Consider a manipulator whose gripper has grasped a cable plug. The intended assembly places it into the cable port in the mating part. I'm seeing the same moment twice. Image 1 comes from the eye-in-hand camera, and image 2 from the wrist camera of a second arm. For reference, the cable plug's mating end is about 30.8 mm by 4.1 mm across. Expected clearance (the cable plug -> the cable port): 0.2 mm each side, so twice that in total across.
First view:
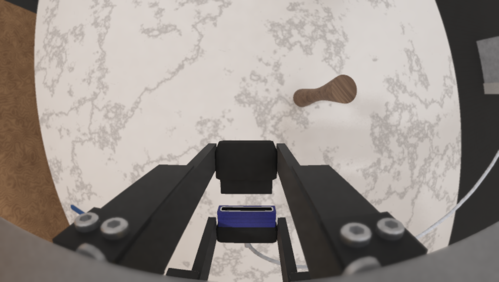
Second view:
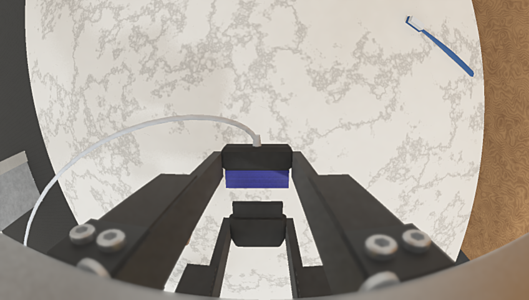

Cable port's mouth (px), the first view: (246, 209)
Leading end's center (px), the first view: (246, 193)
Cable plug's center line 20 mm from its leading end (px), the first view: (246, 161)
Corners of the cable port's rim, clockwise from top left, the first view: (222, 207), (271, 207), (272, 210), (221, 210)
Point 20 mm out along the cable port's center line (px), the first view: (246, 179)
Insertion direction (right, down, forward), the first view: [0.01, 0.98, 0.18]
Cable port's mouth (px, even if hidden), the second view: (257, 185)
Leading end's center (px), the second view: (257, 202)
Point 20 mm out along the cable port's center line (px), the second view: (257, 214)
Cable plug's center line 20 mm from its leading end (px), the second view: (257, 229)
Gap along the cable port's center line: 11.3 mm
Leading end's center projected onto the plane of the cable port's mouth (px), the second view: (257, 185)
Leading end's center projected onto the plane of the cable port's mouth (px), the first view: (246, 209)
